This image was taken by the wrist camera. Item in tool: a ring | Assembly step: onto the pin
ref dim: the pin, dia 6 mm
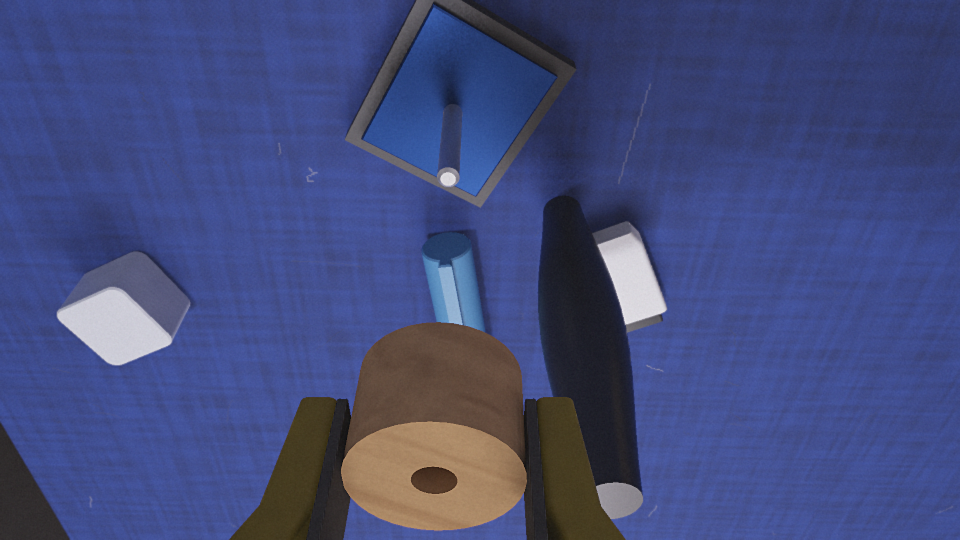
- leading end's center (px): (441, 379)
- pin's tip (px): (448, 179)
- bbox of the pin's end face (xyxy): [440, 172, 455, 185]
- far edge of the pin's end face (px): (447, 185)
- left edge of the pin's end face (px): (440, 178)
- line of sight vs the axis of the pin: 30°
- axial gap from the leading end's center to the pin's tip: 73 mm
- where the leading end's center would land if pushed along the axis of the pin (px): (453, 178)
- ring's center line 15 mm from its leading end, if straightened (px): (437, 445)
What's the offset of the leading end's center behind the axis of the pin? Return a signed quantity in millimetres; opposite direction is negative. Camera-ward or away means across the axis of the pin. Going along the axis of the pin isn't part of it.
0
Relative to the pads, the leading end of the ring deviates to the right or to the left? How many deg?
right, 1°
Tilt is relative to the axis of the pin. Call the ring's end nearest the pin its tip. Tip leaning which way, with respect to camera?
Toward the camera.
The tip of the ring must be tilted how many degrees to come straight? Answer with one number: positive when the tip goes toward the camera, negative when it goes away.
-2°
